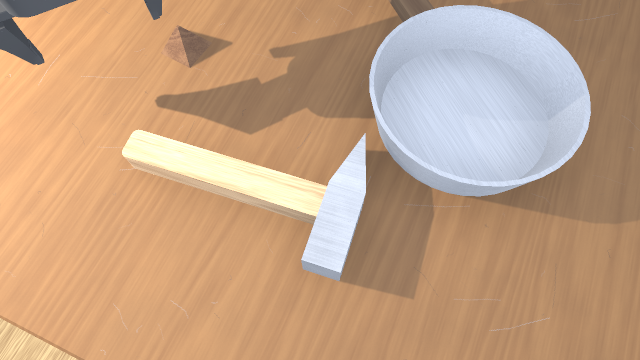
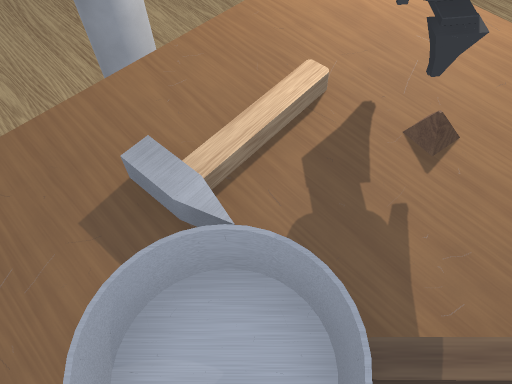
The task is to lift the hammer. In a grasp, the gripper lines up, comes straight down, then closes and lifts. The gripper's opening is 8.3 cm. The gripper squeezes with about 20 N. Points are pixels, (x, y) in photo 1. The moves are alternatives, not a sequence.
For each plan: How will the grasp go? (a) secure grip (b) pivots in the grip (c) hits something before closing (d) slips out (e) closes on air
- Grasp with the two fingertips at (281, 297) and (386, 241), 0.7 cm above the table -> d
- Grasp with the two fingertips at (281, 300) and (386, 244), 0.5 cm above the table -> d
